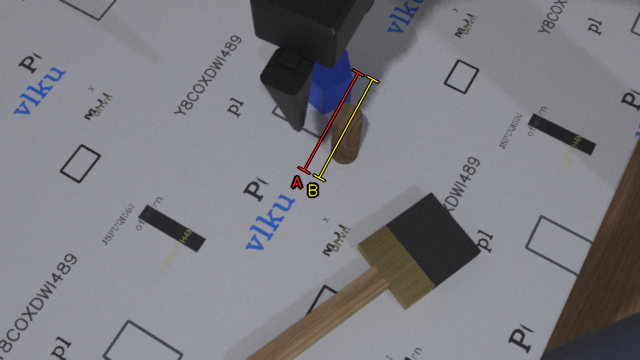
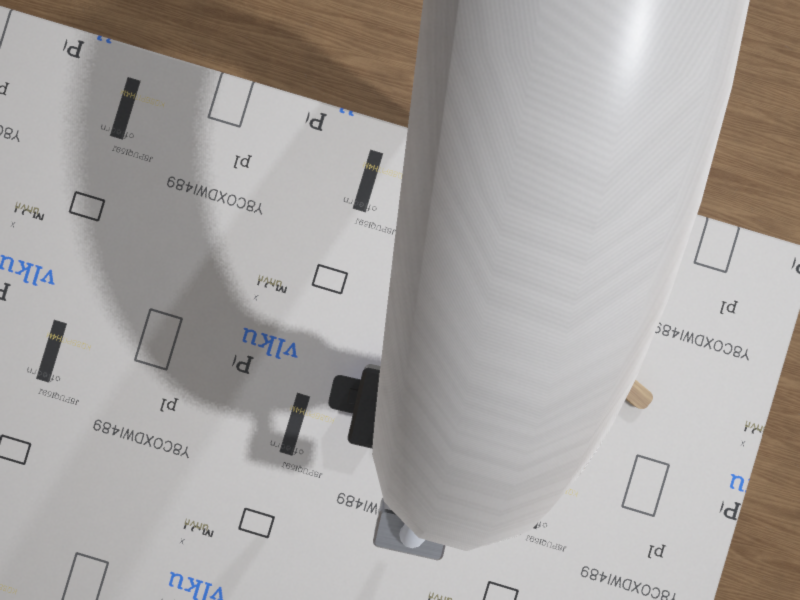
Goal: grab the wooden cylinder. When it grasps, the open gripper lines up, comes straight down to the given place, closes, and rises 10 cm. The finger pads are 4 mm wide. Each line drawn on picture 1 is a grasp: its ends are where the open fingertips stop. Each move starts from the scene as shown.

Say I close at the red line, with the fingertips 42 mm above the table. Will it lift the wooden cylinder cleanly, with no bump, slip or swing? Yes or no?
No

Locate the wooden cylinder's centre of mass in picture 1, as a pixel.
(346, 135)

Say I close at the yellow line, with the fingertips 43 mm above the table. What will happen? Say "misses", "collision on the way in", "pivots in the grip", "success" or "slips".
success
